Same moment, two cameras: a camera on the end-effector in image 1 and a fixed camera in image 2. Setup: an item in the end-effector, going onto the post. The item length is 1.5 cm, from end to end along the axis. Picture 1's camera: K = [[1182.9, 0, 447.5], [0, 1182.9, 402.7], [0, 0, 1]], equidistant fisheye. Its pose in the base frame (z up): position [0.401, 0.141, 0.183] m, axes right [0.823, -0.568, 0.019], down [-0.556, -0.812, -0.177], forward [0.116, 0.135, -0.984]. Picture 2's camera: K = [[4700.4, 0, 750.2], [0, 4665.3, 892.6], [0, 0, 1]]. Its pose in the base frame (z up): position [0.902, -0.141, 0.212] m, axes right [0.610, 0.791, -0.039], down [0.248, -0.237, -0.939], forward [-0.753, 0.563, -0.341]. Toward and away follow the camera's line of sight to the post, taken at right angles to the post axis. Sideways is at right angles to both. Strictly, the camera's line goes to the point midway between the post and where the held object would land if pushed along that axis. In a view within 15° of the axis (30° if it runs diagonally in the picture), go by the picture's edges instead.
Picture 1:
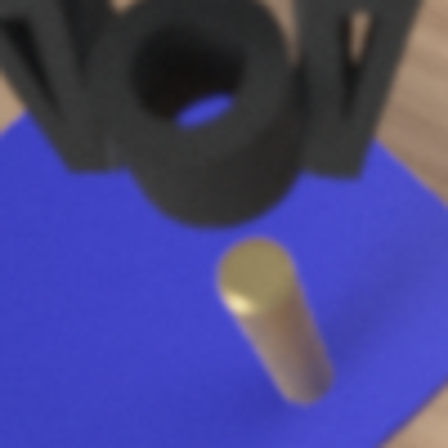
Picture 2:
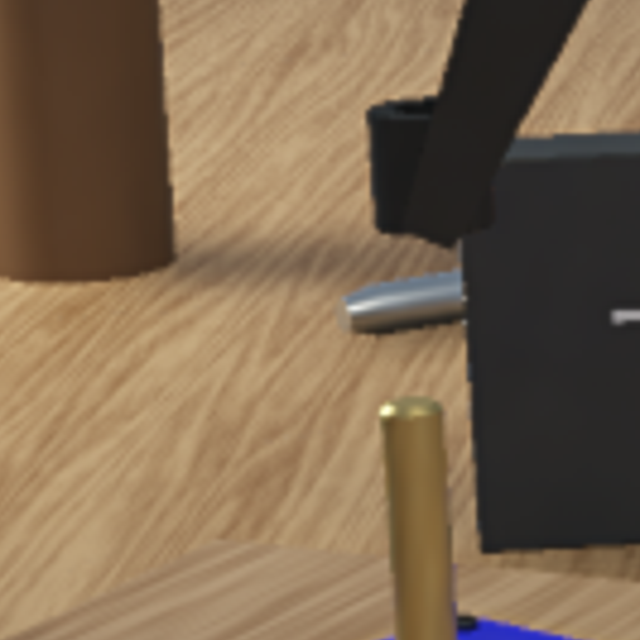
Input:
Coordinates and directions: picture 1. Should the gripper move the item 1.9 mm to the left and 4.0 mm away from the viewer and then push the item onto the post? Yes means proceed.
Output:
No. That move goes the wrong way. Move the item 1.9 mm to the left and 4.0 mm toward the viewer. Then slide it straight on.
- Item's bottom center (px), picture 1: (219, 146)
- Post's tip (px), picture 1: (254, 272)
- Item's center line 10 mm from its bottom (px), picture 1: (198, 97)
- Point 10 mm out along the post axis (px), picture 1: (239, 242)
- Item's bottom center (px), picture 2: (435, 225)
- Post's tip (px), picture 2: (411, 402)
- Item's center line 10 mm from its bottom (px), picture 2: (430, 147)
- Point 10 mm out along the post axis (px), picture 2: (406, 326)
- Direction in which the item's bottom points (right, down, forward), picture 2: [0.04, 0.94, 0.34]
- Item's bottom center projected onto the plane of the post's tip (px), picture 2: (446, 400)
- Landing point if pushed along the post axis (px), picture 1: (255, 231)
